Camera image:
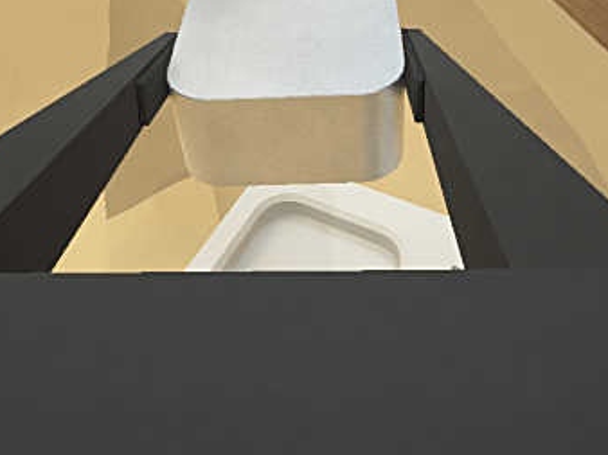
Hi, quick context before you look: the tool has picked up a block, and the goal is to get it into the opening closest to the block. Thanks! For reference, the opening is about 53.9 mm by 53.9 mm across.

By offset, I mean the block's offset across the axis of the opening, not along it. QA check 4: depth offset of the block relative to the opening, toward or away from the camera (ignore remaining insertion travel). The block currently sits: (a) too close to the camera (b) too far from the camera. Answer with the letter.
a
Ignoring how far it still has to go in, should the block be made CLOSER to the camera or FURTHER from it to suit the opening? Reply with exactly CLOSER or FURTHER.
FURTHER
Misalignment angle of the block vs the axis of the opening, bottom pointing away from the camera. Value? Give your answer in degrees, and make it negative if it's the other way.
-1
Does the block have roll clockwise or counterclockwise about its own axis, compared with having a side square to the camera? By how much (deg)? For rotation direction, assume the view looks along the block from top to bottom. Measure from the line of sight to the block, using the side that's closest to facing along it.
clockwise, 6°
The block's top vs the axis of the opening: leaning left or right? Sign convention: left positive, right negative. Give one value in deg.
2
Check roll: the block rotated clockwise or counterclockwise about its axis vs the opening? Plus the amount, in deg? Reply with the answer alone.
counterclockwise, 26°
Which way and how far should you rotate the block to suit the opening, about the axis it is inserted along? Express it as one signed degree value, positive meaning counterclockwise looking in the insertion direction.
-26°
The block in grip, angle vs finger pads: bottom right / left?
right
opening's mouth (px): (305, 273)
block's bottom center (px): (297, 108)
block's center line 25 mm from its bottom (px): (289, 27)
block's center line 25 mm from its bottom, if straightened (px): (292, 27)
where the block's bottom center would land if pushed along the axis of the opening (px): (309, 297)
